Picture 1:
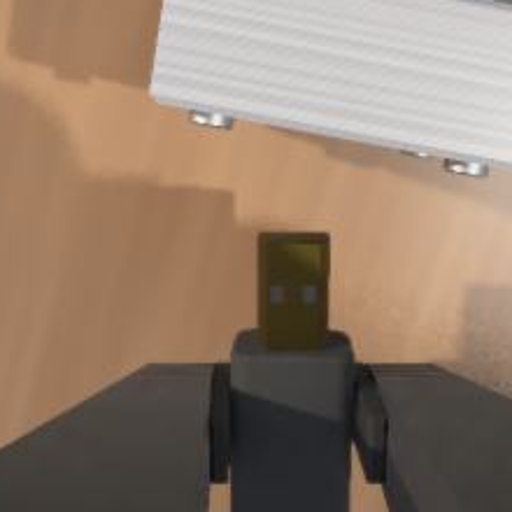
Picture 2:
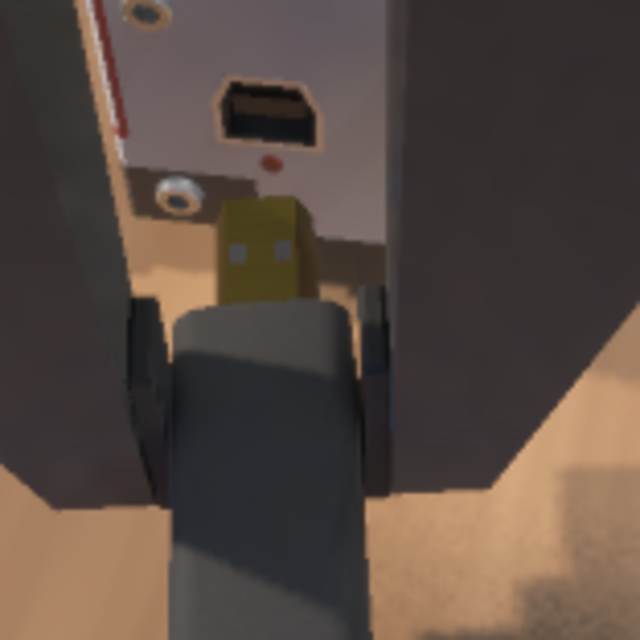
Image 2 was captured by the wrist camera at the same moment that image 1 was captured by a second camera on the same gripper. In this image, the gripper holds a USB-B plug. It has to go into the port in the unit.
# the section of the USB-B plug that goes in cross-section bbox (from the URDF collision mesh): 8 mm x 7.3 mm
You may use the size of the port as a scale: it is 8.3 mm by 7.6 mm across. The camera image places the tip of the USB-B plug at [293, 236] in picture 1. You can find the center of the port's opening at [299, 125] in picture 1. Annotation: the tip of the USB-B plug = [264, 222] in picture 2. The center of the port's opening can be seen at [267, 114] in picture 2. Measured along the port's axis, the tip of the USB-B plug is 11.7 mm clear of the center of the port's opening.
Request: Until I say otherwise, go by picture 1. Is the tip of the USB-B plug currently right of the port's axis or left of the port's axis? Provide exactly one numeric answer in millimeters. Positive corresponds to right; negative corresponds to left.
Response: 1.7

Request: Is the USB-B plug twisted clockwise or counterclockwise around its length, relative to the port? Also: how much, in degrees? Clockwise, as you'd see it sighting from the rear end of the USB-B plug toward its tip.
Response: counterclockwise, 3°

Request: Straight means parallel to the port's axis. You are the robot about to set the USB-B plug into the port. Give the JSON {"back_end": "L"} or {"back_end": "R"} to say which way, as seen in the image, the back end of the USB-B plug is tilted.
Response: {"back_end": "R"}
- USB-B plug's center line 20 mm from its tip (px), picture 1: [291, 409]
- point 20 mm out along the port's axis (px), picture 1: [264, 306]
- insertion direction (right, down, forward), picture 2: [0.13, -0.84, 0.53]
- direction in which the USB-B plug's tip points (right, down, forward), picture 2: [-0.06, -0.85, 0.53]
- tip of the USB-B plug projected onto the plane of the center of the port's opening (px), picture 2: [287, 115]
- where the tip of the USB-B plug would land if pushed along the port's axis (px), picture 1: [315, 128]
